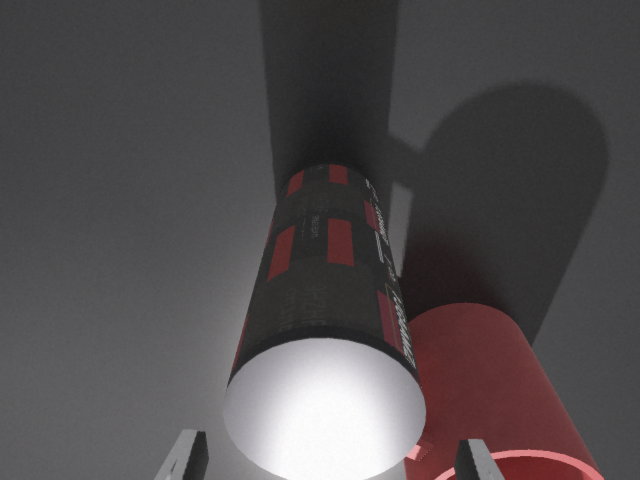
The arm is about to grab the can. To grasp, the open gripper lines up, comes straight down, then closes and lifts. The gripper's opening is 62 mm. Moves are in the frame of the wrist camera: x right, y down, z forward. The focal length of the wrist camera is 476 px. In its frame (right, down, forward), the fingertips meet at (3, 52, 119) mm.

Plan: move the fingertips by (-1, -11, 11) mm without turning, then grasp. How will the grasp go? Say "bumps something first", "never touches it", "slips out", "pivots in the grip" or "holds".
holds

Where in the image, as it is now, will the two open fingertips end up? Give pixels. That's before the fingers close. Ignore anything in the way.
(213, 386) and (441, 393)

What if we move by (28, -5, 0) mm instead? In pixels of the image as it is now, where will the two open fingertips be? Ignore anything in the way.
(318, 425) and (567, 433)

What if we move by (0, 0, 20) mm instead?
(223, 416) and (436, 423)
